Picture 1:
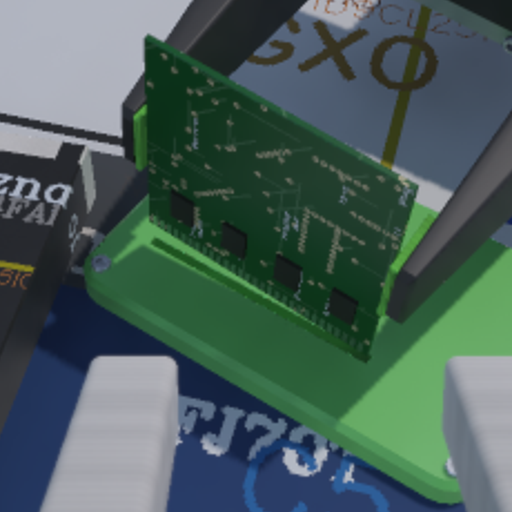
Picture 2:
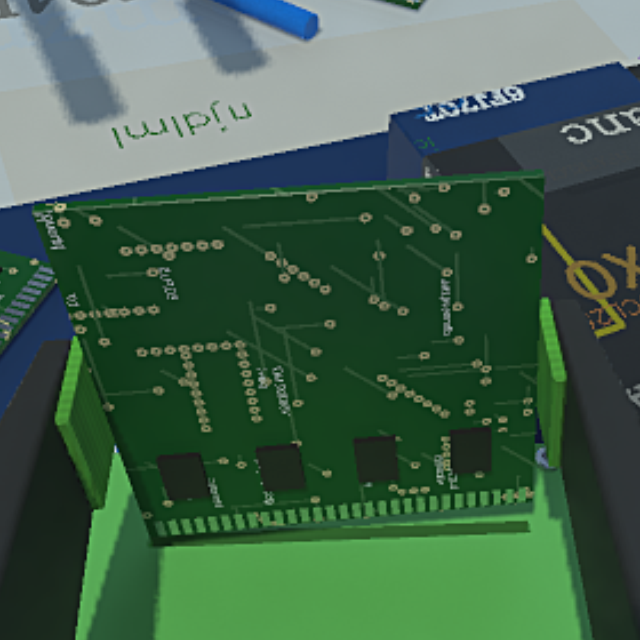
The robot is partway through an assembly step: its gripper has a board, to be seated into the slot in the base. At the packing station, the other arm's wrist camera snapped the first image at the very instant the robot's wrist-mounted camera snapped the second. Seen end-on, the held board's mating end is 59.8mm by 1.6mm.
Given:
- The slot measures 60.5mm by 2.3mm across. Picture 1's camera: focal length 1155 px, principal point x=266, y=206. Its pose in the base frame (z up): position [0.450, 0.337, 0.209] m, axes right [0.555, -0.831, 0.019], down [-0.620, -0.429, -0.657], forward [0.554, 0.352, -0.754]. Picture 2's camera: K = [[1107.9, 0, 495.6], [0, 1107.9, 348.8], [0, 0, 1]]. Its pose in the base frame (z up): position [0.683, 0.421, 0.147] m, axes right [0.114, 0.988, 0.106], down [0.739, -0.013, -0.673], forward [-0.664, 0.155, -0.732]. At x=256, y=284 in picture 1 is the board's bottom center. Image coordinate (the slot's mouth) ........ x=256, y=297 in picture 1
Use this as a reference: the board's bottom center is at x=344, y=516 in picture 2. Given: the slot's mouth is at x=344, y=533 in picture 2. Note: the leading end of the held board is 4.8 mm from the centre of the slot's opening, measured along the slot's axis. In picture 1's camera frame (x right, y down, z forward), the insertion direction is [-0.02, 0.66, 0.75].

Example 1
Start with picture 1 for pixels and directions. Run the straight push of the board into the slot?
No. Tilt the board's top 3° to the left and 6° away from the viewer, pivoting on its bottom. Then slide it straight in.
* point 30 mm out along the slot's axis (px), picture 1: x=258, y=212
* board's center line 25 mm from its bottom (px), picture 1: x=263, y=223
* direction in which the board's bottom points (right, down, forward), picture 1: [-0.06, 0.57, 0.82]
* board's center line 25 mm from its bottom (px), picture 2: x=327, y=408
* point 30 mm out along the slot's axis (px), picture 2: x=345, y=415
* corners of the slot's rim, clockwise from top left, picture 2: x=152, y=534, x=526, y=520, x=528, y=532, x=150, y=546
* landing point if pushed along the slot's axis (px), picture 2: x=344, y=533
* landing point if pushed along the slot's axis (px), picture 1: x=256, y=297
